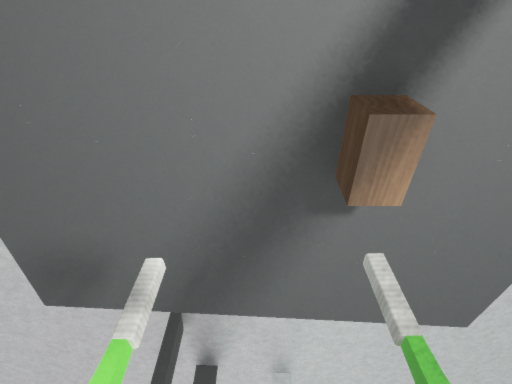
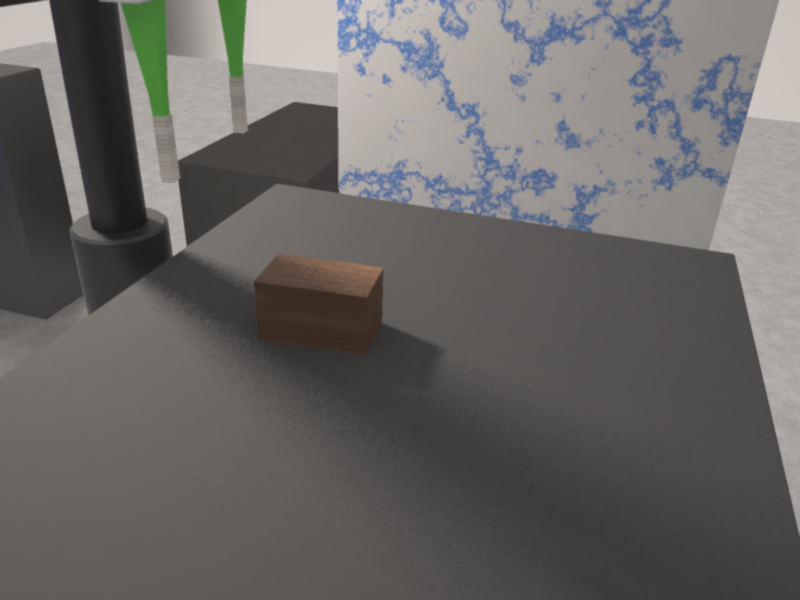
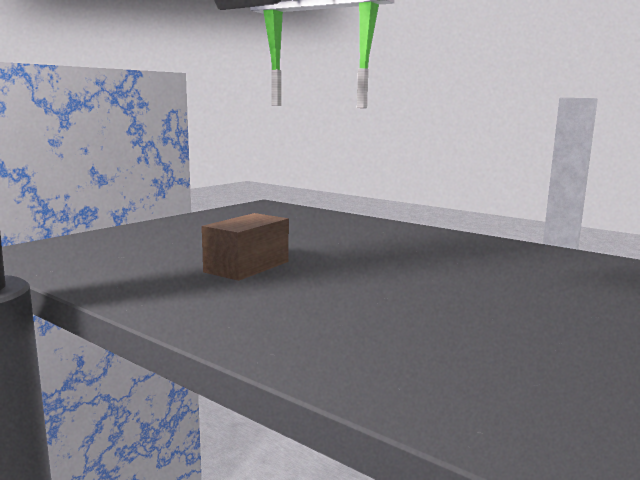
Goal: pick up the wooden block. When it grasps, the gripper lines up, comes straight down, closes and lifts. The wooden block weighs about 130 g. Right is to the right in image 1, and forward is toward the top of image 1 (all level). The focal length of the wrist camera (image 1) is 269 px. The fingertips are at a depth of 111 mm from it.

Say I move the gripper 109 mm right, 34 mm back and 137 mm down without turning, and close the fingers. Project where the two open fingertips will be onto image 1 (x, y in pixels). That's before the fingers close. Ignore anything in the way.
(336, 167) and (429, 164)

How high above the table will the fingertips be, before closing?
38 mm

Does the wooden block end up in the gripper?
Yes
